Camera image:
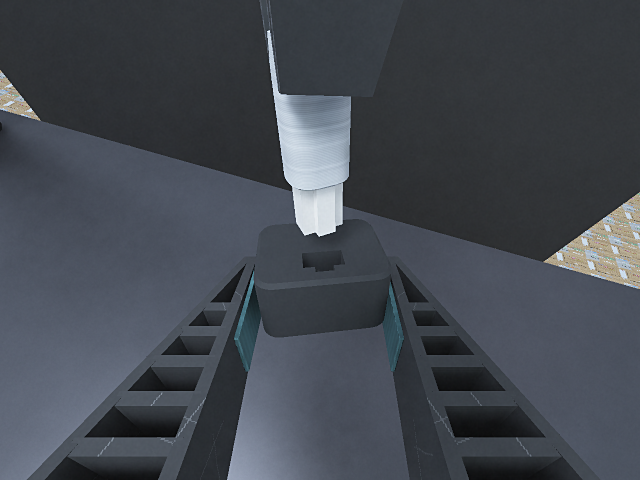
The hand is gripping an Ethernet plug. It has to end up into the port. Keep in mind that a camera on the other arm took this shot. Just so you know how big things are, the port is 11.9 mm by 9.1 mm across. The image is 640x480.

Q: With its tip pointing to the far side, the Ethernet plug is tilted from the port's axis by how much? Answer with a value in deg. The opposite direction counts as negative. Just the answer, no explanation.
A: 6

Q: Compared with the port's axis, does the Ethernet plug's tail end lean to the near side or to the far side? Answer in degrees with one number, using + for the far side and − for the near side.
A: -6

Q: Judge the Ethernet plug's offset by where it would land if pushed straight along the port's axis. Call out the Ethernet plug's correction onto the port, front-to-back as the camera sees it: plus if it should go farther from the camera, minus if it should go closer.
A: -5.5 mm

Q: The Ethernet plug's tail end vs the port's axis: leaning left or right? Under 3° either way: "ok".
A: ok

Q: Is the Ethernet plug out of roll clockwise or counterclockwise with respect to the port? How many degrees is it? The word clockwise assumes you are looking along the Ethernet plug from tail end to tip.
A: Counterclockwise, 17°
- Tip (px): (319,224)
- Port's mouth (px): (322,258)
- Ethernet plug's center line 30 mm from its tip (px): (313,114)
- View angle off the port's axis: 52°
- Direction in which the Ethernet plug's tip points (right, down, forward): [0.02, 0.75, 0.66]
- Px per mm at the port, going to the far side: 2.1

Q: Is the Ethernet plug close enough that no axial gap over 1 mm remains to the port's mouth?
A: No
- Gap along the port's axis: 8.4 mm
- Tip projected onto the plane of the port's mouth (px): (319,247)
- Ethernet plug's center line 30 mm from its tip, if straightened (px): (315,110)
